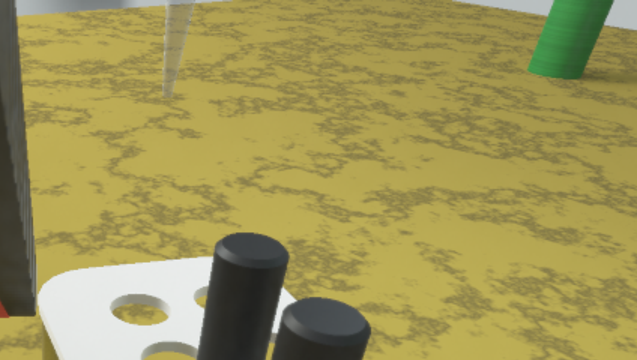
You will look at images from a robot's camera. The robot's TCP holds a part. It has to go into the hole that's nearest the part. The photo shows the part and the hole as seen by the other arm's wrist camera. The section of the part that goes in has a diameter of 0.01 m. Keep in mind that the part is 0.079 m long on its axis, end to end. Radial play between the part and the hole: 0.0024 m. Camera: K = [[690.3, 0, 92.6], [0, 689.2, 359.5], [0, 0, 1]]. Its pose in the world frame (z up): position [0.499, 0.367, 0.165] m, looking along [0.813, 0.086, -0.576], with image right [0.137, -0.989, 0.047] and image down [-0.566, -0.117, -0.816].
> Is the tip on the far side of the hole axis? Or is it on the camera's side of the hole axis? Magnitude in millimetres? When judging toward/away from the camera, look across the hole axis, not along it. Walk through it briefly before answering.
Tip at x=166, y=96, hole at x=140, y=309
Gap along the axis ≈ 48.5 mm
Pushed straight in, it lands at x=145, y=300
Its miss has a component of 8.5 px away from the camera
Scale that way ≈ 2.08 px/mm
Offset = 8.5 / 2.08 = 4.1 mm
So: far side, 4.1 mm

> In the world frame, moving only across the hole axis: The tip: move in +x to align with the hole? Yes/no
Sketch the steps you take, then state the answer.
Move right ≈ -1.0 mm, along [0.03, -1.00, 0.00]
Move away from the camera ≈ -4.1 mm, along [1.00, 0.03, 0.00]
x: -1.0 × 0.03 + -4.1 × 1.0 = -4.1 mm
So: no

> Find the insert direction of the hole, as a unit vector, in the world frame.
[0.00, 0.00, -1.00]

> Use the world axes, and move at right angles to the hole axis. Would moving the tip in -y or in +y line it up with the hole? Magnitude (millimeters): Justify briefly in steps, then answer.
Move right ≈ -1.0 mm, along [0.03, -1.00, 0.00]
Move away from the camera ≈ -4.1 mm, along [1.00, 0.03, 0.00]
y: -1.0 × -1.0 + -4.1 × 0.03 = 0.9 mm
So: +y, 0.9 mm

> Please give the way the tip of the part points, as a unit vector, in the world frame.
[0.03, 0.04, -1.00]
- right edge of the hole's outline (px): x=171, y=312
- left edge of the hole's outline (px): x=109, y=306
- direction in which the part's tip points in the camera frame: [-0.08, 0.79, 0.60]
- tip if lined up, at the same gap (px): x=161, y=100
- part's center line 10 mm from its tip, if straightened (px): x=172, y=43
